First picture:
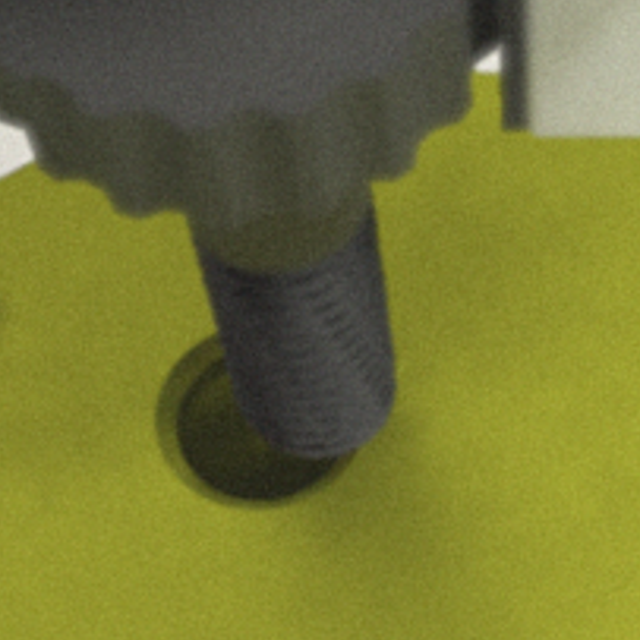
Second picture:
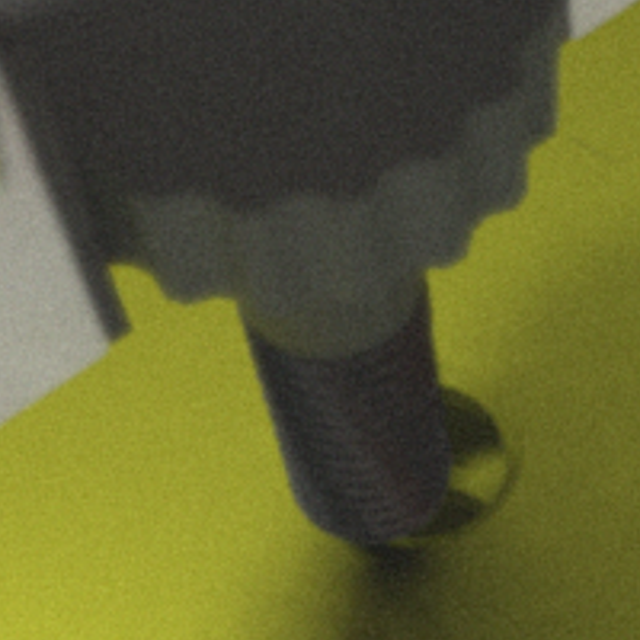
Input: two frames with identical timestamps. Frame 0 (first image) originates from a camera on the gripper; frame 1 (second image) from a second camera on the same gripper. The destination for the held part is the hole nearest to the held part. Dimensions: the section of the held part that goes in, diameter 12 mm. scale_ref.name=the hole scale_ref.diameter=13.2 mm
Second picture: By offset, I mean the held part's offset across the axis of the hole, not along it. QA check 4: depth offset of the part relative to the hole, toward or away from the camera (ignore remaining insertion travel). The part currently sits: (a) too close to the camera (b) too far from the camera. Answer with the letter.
a

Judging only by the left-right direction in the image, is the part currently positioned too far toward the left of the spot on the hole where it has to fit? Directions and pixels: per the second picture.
Yes

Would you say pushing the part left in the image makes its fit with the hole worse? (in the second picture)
Yes
